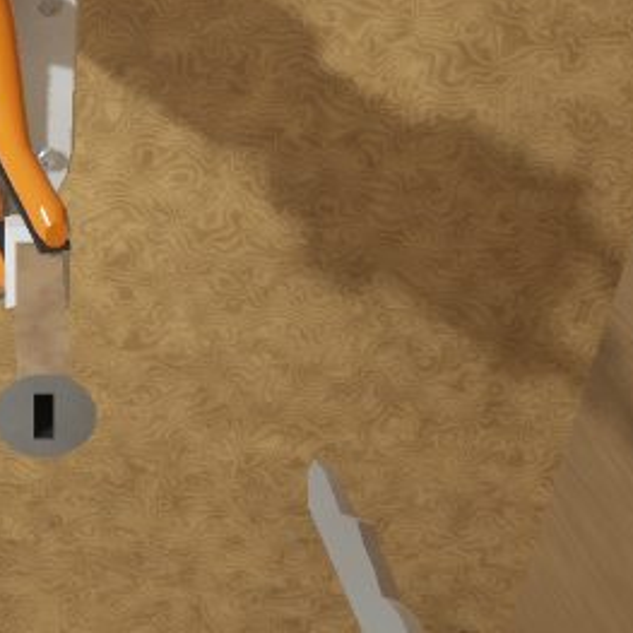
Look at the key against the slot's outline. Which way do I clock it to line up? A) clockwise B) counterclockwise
B
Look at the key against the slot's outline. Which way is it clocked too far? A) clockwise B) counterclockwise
A
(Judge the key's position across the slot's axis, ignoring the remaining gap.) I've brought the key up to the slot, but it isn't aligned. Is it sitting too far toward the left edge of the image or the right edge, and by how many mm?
The right edge, 29.3 mm
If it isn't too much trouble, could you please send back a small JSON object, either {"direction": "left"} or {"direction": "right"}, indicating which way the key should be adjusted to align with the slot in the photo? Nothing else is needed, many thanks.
{"direction": "left"}
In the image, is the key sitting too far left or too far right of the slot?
Right
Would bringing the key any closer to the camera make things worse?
No
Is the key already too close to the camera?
No
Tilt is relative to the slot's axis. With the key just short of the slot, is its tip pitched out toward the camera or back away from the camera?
Back away from the camera
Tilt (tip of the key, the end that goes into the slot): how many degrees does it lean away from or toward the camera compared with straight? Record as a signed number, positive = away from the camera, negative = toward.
4°
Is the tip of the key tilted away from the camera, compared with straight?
Yes
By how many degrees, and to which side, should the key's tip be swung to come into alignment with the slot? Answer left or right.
3 degrees, right
